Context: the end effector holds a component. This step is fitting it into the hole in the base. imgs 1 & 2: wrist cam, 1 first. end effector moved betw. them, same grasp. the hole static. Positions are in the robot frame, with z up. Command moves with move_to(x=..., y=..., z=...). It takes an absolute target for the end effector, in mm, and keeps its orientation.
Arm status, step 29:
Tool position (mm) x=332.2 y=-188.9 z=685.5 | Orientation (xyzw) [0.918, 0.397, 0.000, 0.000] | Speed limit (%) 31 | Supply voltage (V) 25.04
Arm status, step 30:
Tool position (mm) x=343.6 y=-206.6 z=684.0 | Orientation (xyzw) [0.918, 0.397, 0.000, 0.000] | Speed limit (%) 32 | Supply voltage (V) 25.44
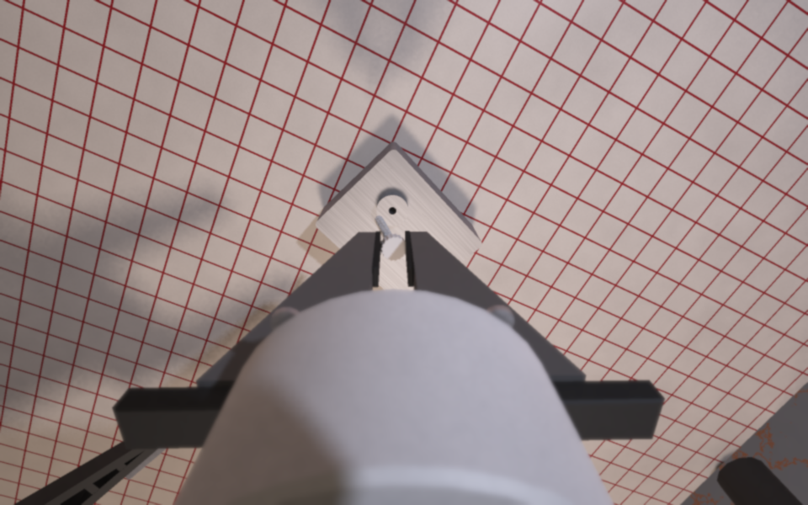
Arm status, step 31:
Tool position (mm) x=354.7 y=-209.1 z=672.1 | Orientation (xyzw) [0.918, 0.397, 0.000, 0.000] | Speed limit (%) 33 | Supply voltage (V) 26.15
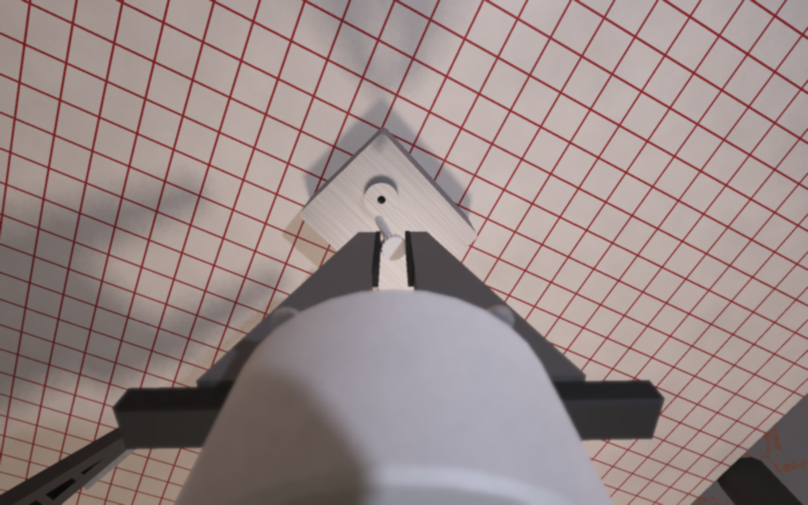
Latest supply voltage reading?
26.15 V
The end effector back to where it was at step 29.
move_to(x=332.2, y=-188.9, z=685.5)
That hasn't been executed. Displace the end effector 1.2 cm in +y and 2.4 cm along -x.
move_to(x=330.7, y=-197.1, z=672.1)
